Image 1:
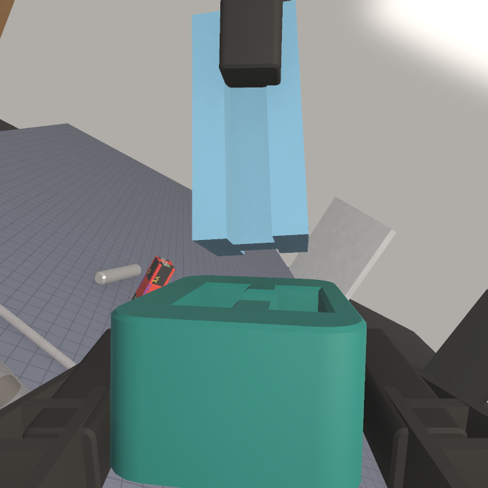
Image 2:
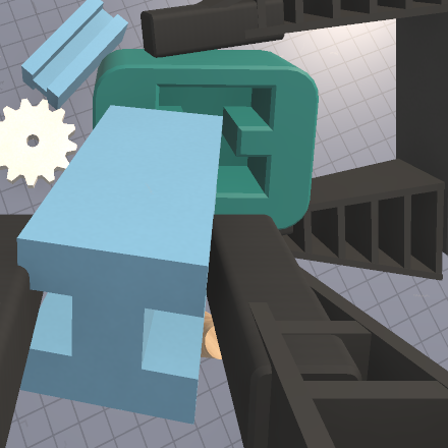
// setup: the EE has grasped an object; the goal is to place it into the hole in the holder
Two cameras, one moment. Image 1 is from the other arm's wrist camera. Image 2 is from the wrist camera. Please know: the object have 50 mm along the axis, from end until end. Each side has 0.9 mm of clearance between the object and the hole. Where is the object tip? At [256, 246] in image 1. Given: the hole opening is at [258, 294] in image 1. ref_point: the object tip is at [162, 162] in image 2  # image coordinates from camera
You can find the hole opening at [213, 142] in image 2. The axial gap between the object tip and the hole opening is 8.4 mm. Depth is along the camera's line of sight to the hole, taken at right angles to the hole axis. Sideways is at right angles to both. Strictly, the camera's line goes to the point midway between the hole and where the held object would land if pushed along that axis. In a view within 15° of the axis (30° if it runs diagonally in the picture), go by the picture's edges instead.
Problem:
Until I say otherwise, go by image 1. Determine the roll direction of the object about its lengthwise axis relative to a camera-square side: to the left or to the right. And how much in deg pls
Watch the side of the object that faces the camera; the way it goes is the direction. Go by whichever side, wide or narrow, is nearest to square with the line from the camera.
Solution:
7° left
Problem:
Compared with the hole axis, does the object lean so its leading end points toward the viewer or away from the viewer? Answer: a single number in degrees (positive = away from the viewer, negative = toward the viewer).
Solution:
-12
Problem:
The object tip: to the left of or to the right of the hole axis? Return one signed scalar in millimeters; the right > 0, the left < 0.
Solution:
-0.6
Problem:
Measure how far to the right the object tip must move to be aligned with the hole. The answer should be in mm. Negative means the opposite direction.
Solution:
+0.6
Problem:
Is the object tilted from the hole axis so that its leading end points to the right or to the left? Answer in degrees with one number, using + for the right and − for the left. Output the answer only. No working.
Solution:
+3
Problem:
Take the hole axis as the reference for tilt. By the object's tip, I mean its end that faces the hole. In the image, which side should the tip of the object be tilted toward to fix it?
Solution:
Left
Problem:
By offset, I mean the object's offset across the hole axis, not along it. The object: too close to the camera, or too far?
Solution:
Too far
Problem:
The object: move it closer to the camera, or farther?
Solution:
Closer
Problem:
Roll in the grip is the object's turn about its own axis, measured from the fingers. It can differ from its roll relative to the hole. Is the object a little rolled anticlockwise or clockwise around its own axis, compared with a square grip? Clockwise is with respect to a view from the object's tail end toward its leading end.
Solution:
clockwise
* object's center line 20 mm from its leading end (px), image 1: [253, 160]
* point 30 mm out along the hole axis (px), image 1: [262, 133]
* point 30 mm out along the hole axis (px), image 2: [243, 199]
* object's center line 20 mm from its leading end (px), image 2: [146, 210]
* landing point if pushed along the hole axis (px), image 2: [159, 149]
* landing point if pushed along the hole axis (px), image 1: [255, 285]
